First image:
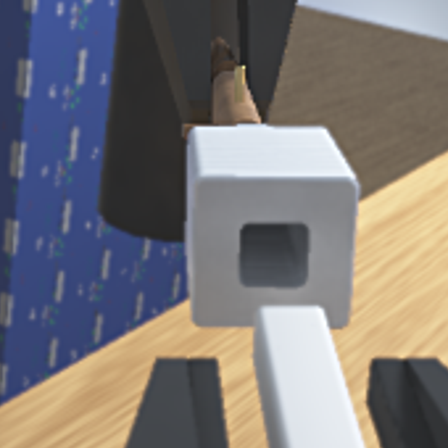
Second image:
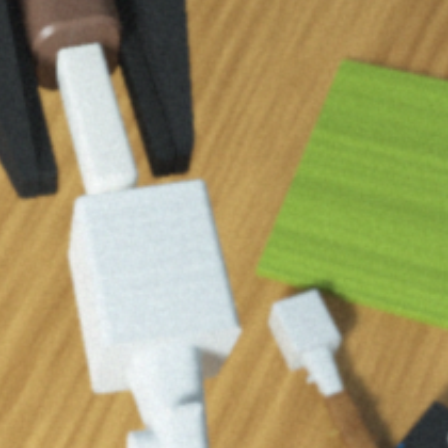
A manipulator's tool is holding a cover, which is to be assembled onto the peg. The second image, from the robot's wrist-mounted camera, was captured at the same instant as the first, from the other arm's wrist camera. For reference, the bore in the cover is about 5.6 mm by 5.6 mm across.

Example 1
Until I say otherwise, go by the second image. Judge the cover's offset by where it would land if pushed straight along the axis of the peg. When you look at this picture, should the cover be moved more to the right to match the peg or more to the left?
left
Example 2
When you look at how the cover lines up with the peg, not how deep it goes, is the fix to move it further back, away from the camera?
Yes
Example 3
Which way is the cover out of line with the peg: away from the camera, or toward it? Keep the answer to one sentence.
It is out of line toward the camera.
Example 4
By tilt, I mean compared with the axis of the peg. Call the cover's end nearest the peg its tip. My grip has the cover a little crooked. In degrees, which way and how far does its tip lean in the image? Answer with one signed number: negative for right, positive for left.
-3°
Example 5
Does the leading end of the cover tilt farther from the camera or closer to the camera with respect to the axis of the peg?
closer
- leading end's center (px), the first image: (273, 255)
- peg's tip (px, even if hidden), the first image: (286, 330)
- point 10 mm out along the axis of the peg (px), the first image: (270, 265)
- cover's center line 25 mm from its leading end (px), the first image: (248, 169)
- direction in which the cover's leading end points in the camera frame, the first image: [-0.02, 0.29, -0.96]
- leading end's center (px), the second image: (133, 219)
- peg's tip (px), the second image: (115, 196)
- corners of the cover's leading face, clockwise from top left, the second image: (75, 195), (206, 176), (185, 241), (68, 257)
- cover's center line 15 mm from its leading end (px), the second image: (160, 348)
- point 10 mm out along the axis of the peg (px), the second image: (135, 268)
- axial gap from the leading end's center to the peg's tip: 6.0 mm
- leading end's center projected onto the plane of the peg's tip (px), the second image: (121, 176)
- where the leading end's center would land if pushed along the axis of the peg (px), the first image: (283, 293)
